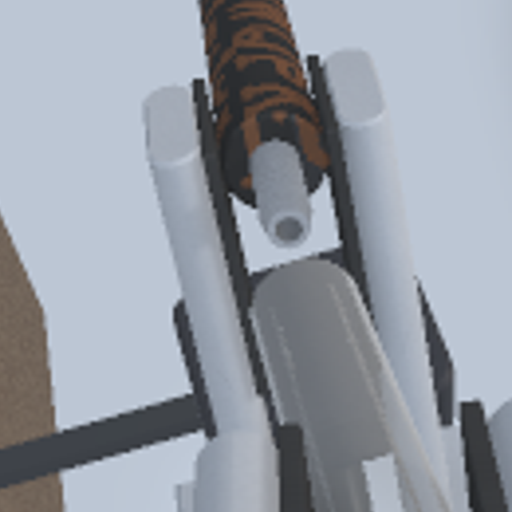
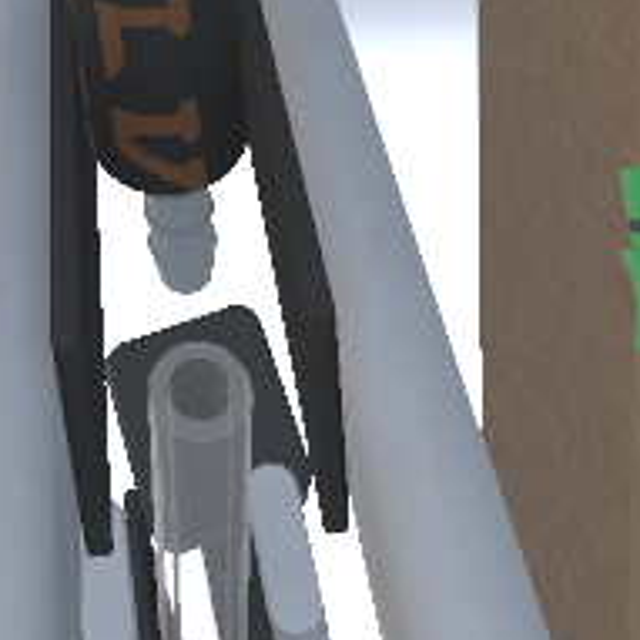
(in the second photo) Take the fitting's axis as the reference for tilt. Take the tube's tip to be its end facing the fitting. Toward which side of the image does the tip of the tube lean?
Right
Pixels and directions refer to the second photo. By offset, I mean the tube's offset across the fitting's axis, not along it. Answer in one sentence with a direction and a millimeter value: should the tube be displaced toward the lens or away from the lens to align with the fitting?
It should be displaced 5.0 mm toward the lens.
